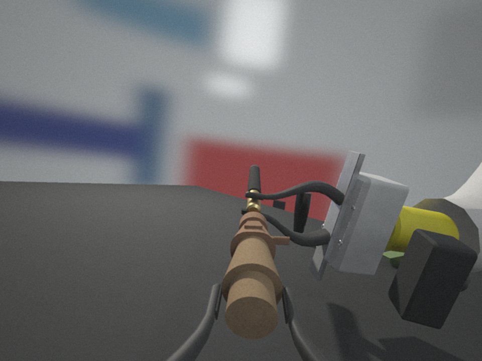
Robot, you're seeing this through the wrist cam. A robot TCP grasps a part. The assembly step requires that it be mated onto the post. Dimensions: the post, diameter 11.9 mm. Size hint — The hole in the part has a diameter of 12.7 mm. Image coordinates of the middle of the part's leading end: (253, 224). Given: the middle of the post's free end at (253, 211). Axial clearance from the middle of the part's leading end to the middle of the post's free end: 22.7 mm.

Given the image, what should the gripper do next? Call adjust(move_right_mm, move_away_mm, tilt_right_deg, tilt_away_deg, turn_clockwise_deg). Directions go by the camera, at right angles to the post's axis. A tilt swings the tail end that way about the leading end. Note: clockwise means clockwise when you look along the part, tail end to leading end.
adjust(0.0, 0.0, 0, 0, 0)
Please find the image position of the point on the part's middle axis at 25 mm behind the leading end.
(253, 242)
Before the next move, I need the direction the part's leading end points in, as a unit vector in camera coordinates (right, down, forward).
[0.06, -0.27, 0.96]
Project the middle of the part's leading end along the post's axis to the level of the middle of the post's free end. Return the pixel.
(253, 211)
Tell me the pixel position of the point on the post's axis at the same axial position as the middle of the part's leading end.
(253, 224)
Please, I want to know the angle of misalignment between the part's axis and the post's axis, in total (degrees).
0
